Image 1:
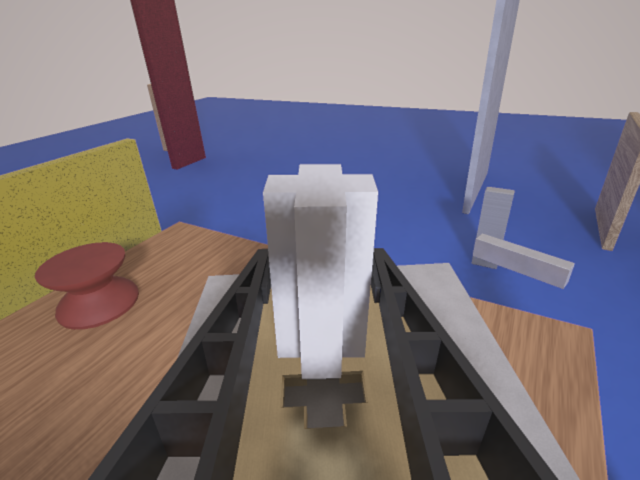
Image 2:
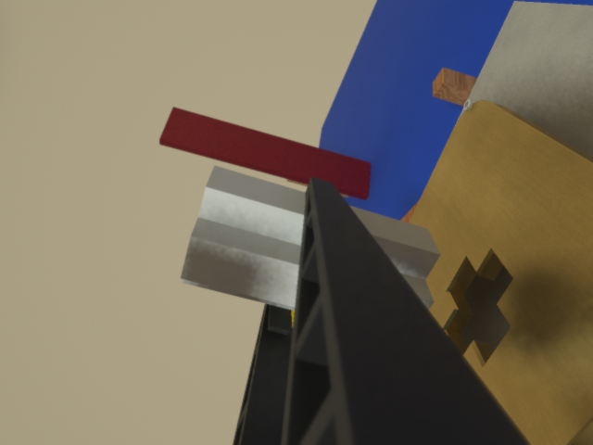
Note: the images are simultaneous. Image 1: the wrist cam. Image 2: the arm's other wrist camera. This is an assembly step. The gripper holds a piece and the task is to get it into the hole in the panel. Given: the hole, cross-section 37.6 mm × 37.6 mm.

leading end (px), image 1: (321, 343)
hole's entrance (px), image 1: (323, 388)
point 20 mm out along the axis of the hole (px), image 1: (321, 357)
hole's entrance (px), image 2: (473, 306)
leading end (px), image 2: (409, 282)
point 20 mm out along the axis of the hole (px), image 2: (421, 294)
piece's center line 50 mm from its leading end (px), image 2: (275, 246)
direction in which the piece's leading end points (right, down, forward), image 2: [0.95, 0.27, 0.16]
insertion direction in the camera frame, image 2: [0.96, 0.25, 0.13]
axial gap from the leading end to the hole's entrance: 23.4 mm
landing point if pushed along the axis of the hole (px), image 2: (468, 297)
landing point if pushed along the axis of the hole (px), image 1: (323, 379)

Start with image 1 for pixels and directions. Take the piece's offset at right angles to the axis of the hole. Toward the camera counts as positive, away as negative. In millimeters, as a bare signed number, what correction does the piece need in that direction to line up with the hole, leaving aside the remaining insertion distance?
5.1

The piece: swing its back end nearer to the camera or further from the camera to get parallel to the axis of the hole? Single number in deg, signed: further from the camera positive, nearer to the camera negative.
1

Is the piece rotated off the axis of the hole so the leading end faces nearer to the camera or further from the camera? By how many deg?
further, 1°

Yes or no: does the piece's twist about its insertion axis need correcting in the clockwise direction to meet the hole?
No

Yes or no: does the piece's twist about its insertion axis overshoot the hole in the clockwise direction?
Yes

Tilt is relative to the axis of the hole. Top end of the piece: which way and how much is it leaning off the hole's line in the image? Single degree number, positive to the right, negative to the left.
2°

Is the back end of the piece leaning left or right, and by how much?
Right, 2°

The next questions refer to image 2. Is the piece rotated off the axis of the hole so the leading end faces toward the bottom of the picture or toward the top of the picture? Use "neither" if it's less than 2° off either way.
neither
